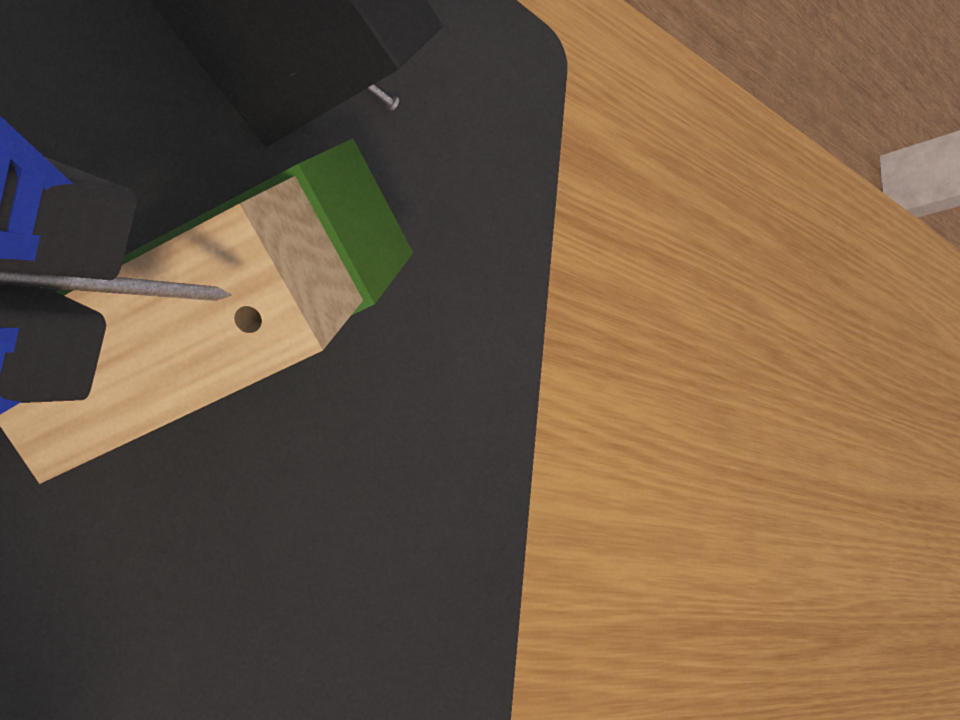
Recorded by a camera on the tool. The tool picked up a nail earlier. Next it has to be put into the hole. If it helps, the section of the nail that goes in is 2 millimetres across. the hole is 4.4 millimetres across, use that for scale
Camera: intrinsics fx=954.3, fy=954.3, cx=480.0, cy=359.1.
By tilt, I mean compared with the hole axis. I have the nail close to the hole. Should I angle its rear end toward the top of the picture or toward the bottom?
Bottom
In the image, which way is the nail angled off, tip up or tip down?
Tip down
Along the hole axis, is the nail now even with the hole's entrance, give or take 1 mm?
No
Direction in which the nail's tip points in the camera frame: [0.47, 0.00, 0.88]
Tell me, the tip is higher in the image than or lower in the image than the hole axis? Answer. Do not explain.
Higher
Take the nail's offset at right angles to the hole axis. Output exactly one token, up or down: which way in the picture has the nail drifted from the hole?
up
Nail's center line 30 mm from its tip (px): x=39, y=278
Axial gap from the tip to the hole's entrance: 13 mm
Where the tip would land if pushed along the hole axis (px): x=260, y=272
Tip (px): x=230, y=294
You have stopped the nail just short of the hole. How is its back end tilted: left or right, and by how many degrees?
Left, 23°
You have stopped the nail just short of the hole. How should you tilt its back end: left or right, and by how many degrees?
Right, 23°
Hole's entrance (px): x=248, y=319
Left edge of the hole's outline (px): x=234, y=319
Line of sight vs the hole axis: 25°
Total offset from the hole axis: 8 mm
